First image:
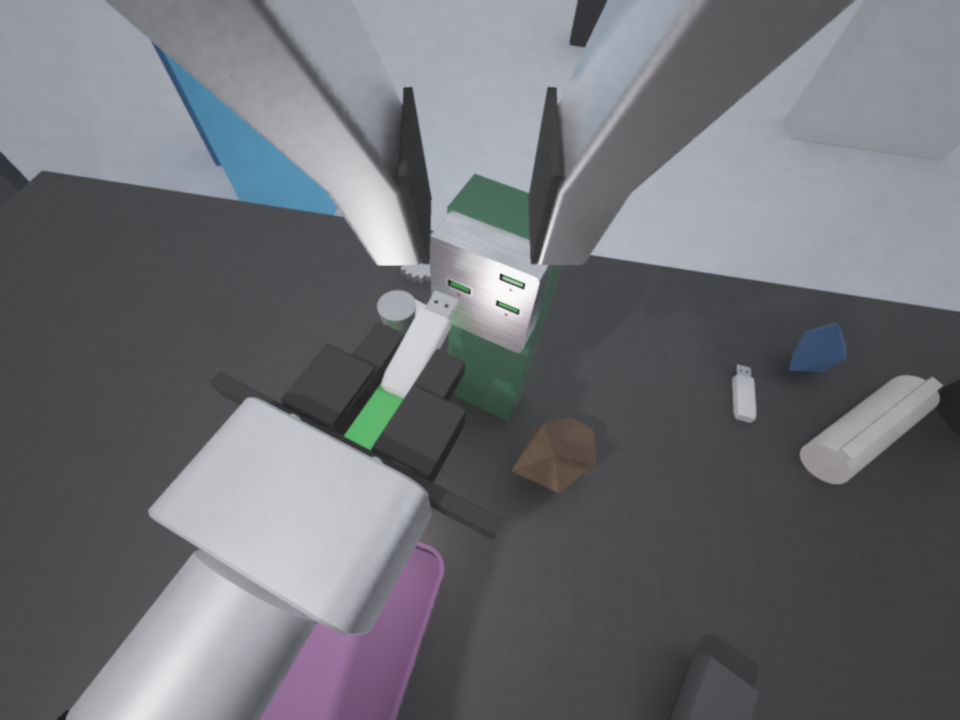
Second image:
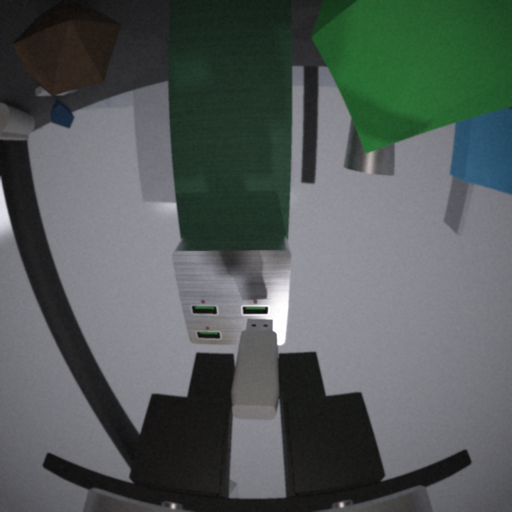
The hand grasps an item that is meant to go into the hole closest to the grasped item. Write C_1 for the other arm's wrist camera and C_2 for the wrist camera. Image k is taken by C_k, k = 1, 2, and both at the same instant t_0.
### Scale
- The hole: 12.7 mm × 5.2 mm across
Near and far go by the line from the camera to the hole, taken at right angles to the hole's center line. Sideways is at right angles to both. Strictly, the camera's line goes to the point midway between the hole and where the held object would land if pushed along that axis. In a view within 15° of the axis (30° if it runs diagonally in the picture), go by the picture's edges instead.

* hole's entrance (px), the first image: [459, 287]
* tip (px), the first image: [446, 296]
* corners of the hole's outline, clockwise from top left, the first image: [447, 278], [471, 288], [470, 295], [447, 285]
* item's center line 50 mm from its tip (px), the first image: [397, 389]
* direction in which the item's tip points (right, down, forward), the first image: [0.39, -0.85, 0.36]
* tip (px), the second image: [260, 322]
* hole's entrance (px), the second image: [255, 310]
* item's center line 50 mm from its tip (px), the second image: [254, 408]
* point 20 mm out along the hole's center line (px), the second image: [255, 339]
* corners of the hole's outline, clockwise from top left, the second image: [242, 306], [268, 306], [268, 314], [242, 314]
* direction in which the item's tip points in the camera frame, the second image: [0.05, -0.33, 0.94]
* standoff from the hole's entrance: 8.4 mm
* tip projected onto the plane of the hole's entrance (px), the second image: [259, 311]
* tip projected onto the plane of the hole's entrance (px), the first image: [455, 284]
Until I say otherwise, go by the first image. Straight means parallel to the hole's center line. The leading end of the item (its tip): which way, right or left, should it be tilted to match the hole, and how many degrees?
Right, 6°
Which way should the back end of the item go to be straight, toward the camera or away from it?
Toward the camera, by 7°.
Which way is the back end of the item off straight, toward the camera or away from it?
Away from the camera, by 7°.
